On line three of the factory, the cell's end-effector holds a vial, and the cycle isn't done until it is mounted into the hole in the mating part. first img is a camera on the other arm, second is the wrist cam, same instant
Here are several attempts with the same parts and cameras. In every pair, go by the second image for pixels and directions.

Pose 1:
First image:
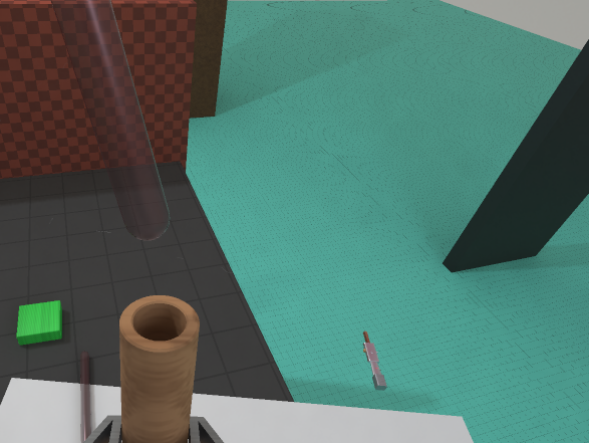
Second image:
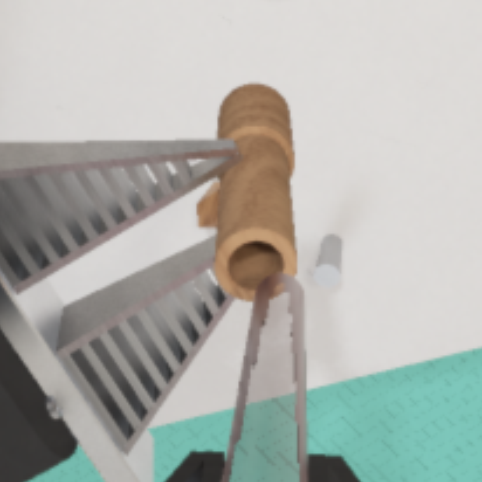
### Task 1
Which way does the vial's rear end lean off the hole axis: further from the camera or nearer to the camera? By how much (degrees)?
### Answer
Nearer, 17°

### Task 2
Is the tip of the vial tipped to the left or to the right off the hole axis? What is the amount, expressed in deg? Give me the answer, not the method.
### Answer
Right, 2°

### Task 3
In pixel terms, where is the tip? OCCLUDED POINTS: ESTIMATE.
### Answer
(280, 292)

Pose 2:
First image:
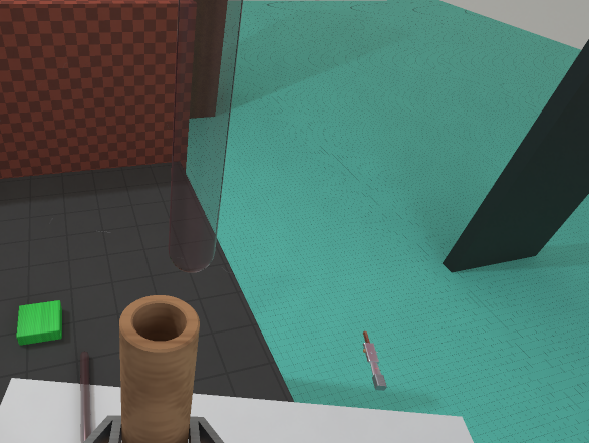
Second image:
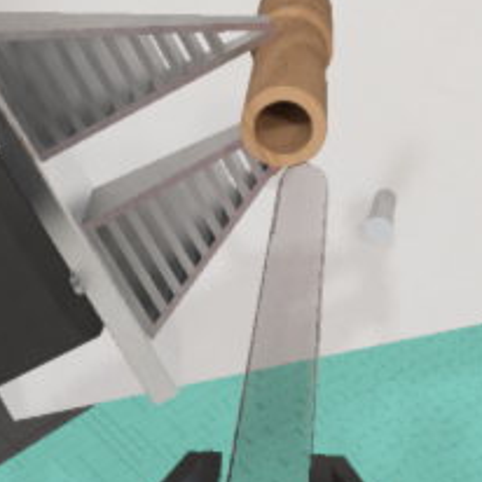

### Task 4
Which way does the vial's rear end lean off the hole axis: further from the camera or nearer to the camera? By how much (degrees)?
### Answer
Further, 1°

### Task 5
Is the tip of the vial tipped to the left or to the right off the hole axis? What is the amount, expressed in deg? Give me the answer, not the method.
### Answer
Right, 2°

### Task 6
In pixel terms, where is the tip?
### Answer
(304, 177)

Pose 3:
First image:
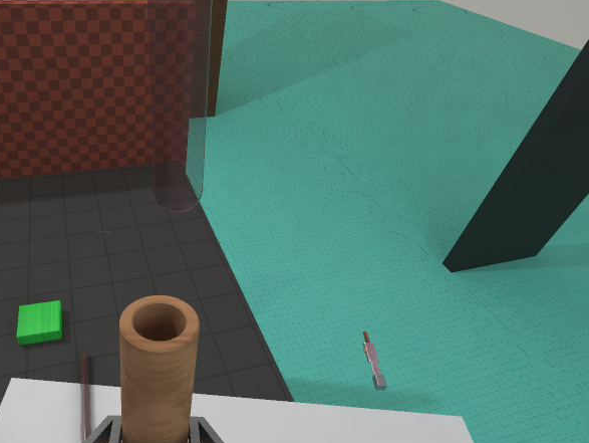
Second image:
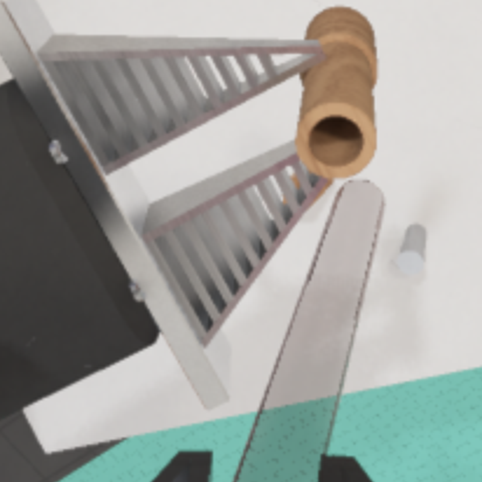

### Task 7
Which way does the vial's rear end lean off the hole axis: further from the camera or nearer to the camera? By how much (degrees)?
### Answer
Further, 1°

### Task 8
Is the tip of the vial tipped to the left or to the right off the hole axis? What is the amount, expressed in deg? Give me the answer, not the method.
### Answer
Right, 8°

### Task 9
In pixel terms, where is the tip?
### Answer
(362, 193)
